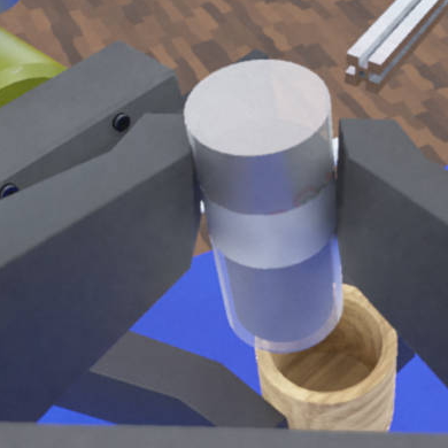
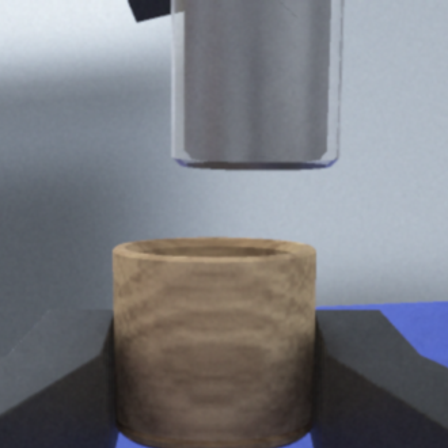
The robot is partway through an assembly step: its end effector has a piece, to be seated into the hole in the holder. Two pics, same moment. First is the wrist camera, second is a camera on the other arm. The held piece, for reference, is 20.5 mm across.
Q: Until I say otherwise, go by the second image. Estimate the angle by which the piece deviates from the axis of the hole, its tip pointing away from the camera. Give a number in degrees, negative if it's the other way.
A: 2
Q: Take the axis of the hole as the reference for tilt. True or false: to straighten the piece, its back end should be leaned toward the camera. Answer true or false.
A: false
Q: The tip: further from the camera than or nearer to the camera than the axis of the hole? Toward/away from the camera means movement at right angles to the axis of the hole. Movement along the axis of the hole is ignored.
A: nearer
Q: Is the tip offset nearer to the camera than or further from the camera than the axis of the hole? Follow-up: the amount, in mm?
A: nearer, 5 mm
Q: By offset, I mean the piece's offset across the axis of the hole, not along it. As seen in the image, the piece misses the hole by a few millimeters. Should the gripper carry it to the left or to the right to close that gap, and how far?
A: To the left, 5 mm
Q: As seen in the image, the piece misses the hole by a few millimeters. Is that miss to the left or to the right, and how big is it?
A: To the right, 5 mm
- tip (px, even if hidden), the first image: (285, 306)
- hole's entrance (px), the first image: (325, 338)
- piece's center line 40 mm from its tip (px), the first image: (261, 140)
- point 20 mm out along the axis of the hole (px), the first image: (322, 271)
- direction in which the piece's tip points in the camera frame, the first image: [0.09, 0.72, 0.69]
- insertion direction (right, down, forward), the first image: [0.07, 0.70, 0.71]
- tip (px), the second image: (255, 165)
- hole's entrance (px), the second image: (214, 246)
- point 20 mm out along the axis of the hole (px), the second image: (214, 87)
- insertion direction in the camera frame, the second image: [0.00, 0.98, 0.20]
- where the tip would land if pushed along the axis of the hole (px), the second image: (254, 251)
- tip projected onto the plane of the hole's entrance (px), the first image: (288, 340)
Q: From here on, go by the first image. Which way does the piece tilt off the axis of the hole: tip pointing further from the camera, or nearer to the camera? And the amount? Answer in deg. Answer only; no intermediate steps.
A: nearer, 1°
